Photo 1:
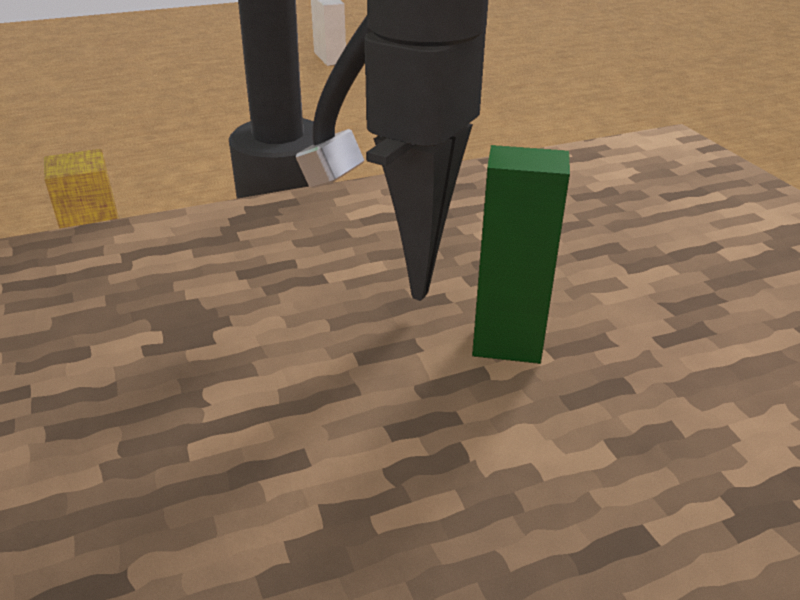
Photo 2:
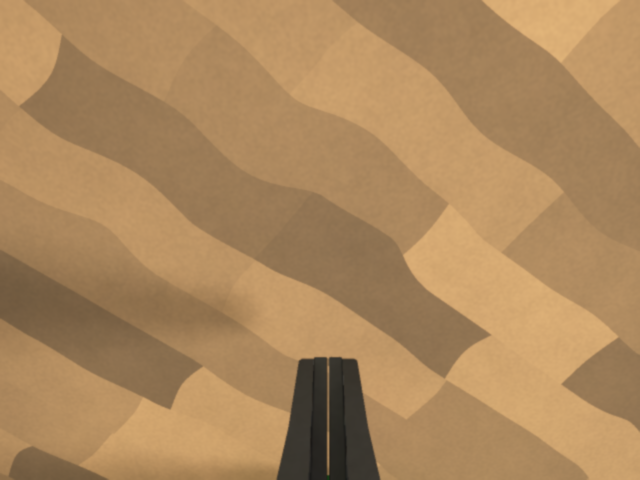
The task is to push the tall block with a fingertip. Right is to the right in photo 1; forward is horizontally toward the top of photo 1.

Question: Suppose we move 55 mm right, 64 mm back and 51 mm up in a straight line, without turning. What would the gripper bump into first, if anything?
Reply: The tall block
